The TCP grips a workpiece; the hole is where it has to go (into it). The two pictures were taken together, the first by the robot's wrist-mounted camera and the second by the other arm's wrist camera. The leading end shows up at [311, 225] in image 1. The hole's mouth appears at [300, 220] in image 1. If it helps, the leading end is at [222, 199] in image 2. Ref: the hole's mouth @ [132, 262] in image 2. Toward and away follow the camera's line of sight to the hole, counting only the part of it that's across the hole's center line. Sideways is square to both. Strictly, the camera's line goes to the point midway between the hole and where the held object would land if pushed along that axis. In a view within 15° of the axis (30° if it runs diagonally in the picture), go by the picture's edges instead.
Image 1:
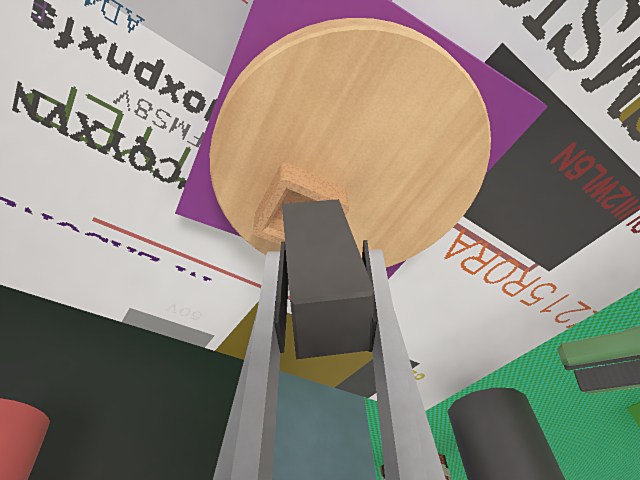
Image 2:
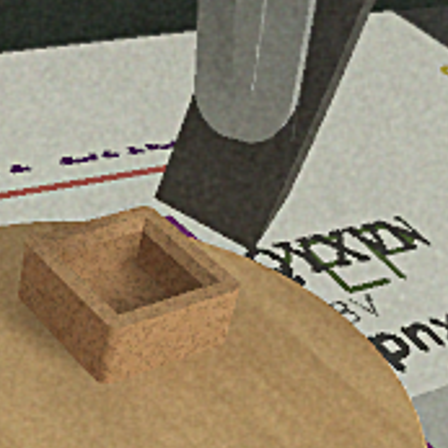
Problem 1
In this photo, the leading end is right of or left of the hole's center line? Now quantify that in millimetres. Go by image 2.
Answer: right, 13.1 mm
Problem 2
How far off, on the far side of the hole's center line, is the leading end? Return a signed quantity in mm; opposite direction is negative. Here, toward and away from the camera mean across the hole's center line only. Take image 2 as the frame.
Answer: -8.3
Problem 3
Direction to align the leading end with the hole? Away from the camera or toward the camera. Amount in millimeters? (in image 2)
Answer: away, 8.3 mm
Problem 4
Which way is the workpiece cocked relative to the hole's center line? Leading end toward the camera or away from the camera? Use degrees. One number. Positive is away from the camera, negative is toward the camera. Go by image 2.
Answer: 7
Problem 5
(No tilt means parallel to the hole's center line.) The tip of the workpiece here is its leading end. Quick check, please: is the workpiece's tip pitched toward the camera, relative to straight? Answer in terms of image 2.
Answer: No
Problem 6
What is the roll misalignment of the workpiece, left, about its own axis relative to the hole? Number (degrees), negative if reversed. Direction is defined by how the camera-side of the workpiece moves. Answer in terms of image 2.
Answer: -30
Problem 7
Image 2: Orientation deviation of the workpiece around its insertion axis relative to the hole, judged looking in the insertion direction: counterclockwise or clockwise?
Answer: counterclockwise
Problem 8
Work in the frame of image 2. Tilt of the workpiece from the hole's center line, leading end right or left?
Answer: left
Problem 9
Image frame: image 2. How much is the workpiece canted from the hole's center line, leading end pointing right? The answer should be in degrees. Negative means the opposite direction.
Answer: -8
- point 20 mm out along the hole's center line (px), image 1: [301, 255]
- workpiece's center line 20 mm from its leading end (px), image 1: [318, 258]
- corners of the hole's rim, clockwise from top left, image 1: [288, 193], [334, 211], [310, 245], [267, 229]
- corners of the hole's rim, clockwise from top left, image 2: [58, 246], [143, 222], [207, 278], [119, 306]
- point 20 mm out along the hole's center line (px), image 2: [150, 168]
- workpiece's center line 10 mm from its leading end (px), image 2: [241, 154]
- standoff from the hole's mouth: 21.7 mm
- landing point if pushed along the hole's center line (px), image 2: [197, 303]
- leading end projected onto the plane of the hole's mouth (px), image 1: [309, 189]
